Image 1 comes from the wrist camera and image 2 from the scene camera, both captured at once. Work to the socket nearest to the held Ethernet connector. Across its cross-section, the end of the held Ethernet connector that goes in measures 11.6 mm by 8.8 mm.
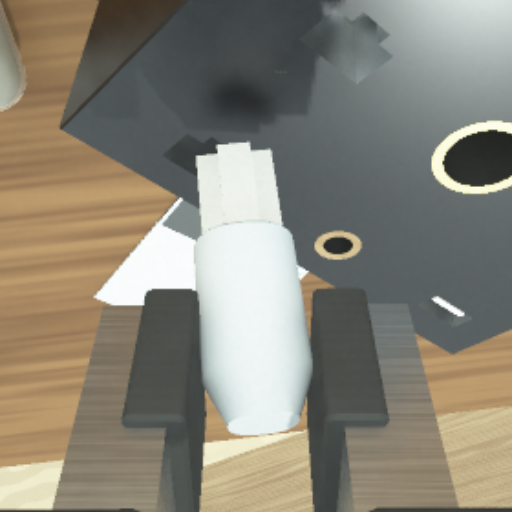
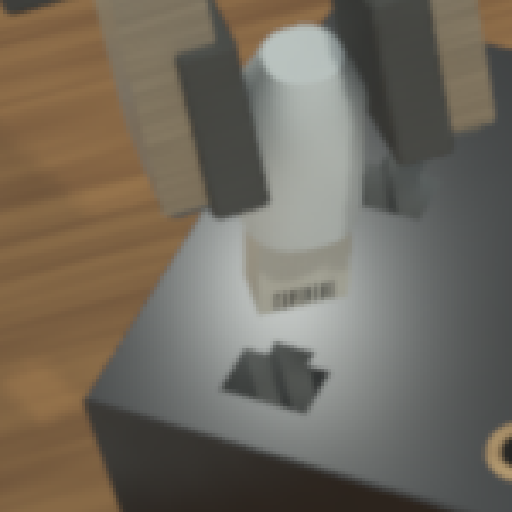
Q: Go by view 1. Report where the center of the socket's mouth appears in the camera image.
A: (202, 162)
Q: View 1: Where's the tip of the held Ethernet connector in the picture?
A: (234, 164)
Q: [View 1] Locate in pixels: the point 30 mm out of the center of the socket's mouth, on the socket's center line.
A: (184, 311)
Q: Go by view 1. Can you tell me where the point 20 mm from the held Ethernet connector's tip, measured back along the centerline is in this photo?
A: (246, 274)
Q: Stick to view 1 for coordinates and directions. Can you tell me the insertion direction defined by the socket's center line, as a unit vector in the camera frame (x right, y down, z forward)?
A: [0.04, -0.74, 0.67]
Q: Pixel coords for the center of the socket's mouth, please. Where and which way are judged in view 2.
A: (275, 380)
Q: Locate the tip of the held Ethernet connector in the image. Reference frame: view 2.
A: (296, 286)
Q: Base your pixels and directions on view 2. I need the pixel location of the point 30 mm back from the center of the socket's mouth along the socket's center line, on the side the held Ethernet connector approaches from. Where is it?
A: (234, 217)
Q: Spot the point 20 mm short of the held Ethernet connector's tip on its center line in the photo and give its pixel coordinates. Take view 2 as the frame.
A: (298, 180)
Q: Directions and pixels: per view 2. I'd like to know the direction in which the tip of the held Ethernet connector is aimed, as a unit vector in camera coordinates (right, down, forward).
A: [0.00, 0.51, 0.86]
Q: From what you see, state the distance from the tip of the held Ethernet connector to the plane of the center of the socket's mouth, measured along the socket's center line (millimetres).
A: 7
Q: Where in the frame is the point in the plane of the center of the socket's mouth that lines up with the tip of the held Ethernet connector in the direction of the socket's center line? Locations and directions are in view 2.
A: (304, 324)
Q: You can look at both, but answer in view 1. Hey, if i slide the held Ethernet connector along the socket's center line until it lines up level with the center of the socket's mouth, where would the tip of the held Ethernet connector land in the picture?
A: (236, 132)
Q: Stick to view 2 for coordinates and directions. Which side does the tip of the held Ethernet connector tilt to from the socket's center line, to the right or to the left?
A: Left
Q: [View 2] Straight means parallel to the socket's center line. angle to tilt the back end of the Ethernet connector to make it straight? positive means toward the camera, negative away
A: -4.9°
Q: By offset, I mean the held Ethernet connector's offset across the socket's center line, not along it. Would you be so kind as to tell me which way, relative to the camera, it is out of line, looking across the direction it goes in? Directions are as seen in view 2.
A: Away from the camera
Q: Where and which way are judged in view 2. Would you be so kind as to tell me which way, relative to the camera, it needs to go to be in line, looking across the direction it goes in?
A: Toward the camera
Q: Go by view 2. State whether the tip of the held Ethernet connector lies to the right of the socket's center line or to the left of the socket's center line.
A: Right
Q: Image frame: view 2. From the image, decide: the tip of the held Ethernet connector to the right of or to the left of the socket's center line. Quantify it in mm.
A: 5 mm right
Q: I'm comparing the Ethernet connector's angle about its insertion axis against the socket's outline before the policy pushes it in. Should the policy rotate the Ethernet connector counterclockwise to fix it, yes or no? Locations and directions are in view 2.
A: No.
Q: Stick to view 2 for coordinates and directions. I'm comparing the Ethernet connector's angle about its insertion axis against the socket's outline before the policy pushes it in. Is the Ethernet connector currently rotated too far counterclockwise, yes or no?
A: Yes.
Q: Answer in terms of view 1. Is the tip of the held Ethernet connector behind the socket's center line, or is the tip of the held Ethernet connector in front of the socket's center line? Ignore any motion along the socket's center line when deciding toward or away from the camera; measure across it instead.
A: In front
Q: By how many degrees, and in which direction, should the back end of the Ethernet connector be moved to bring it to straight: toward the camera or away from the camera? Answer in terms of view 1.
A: 4.8°, toward the camera
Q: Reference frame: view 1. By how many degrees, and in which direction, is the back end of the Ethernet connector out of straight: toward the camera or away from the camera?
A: 4.8°, away from the camera
